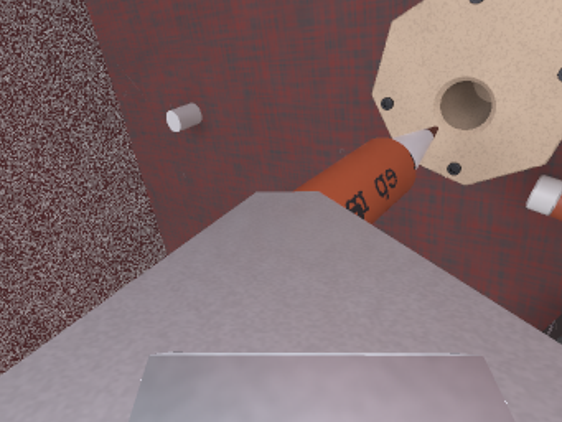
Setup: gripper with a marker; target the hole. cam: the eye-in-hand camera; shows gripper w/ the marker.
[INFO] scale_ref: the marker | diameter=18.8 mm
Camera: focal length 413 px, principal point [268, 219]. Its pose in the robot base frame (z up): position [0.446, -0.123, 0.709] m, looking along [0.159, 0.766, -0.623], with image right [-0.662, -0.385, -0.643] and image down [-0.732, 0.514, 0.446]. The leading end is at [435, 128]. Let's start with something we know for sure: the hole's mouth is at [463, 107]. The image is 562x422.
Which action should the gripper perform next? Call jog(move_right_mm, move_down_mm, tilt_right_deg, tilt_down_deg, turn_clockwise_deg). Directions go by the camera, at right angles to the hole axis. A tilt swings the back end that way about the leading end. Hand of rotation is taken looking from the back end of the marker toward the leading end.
jog(0.0, 0.3, 0, 0, 0)

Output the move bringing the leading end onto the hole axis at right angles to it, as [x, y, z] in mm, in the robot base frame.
[-0.1, 0.2, 0.0]

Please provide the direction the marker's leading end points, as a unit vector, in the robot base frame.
[0.00, 0.00, -1.00]
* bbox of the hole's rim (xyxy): [438, 82, 490, 131]
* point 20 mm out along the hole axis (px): [444, 122]
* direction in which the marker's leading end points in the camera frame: [0.65, -0.45, 0.62]
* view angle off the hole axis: 23.2°
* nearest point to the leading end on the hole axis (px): [435, 129]
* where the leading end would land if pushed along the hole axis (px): [463, 106]
